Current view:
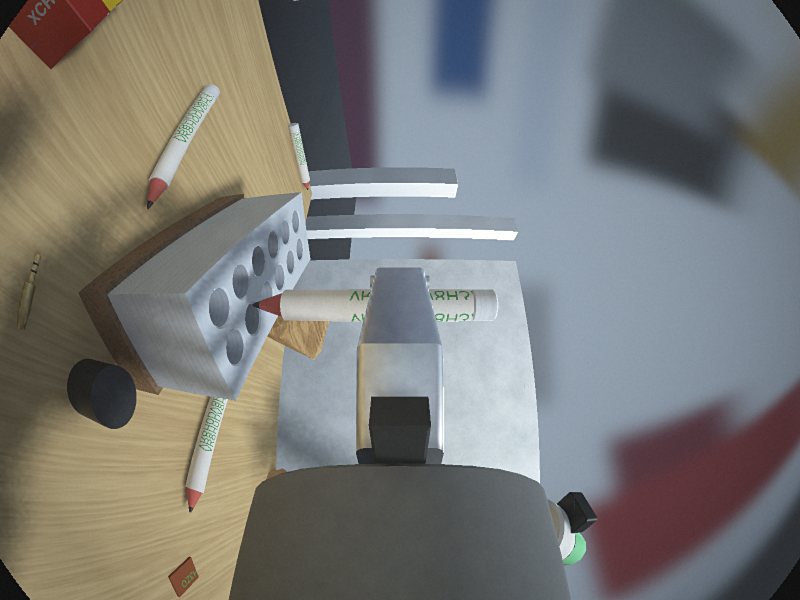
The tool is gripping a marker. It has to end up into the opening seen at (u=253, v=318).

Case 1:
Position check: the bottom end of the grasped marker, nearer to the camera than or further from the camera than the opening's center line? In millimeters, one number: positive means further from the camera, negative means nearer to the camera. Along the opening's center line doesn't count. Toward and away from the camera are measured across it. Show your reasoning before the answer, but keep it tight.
Leading end at (253, 304), opening at (253, 318)
Gap along the axis ≈ 4.7 mm
Pushed straight in, it lands at (245, 304)
Its miss has a component of 8.0 px nearer to the camera
Scale that way ≈ 0.85 px/mm
Offset = 8.0 / 0.85 = 9.4 mm
Answer: -9.4
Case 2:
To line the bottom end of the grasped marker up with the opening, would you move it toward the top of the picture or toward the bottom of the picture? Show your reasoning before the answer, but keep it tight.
Leading end at (253, 304), opening at (253, 318)
Gap along the axis ≈ 4.7 mm
Pushed straight in, it lands at (245, 304)
Its miss has a component of 13.8 px toward the top of the picture
Scale that way ≈ 1.84 px/mm
Offset = 13.8 / 1.84 = 7.5 mm
Answer: Down
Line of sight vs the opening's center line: 62 degrees
